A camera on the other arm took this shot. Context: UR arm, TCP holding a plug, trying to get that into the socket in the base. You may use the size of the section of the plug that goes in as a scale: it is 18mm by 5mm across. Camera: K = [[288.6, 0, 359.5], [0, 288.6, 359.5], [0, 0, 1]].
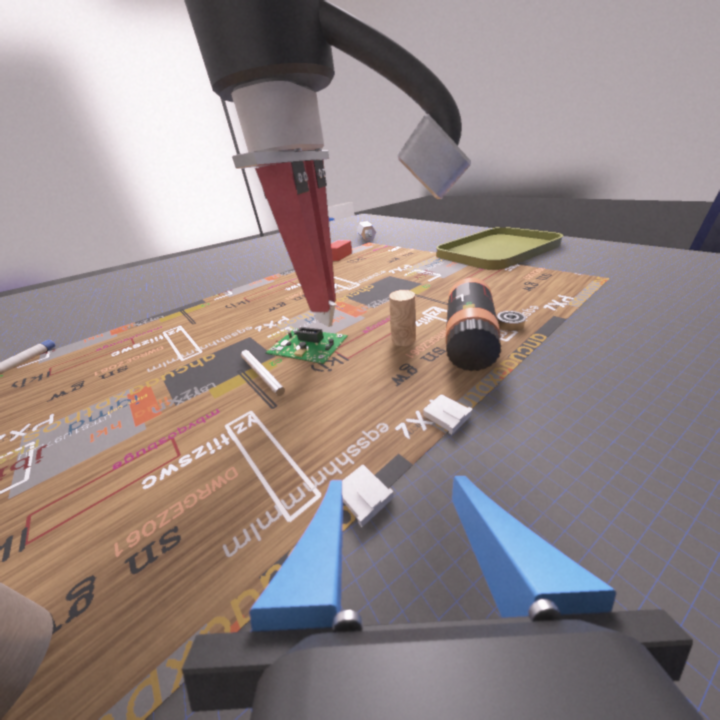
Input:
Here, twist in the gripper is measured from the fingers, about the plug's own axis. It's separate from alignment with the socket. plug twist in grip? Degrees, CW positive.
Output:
+28°
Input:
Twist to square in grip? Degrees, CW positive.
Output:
-28°
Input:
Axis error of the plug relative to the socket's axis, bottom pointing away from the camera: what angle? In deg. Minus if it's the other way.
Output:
-1
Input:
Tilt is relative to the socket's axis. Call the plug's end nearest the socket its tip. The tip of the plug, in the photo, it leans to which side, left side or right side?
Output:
left
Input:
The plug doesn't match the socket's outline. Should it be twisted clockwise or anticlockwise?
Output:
anticlockwise
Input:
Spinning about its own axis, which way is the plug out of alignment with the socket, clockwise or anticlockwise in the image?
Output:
It's out clockwise.
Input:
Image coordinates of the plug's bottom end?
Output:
x=323, y=322
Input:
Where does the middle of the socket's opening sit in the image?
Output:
x=308, y=330
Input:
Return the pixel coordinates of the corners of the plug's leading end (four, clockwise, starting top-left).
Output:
x=314, y=319, x=318, y=318, x=332, y=326, x=328, y=327
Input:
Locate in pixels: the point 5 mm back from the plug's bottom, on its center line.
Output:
x=324, y=317
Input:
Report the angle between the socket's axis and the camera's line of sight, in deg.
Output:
63°
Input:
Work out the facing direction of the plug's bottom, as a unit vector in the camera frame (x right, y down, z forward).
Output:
[-0.19, 0.86, 0.48]
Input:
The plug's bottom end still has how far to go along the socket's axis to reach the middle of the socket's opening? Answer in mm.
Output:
5 mm
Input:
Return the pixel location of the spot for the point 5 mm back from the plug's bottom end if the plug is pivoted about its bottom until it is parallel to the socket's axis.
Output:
x=322, y=317
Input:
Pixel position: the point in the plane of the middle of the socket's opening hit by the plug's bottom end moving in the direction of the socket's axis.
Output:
x=324, y=327
